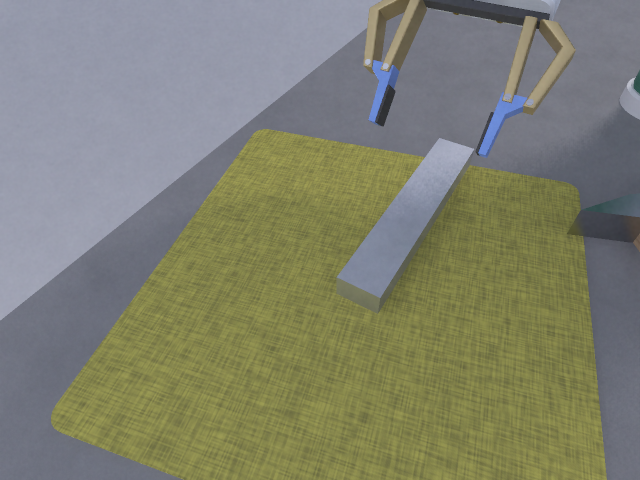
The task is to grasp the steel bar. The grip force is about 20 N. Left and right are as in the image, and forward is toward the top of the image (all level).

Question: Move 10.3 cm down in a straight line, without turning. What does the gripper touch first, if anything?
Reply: The table
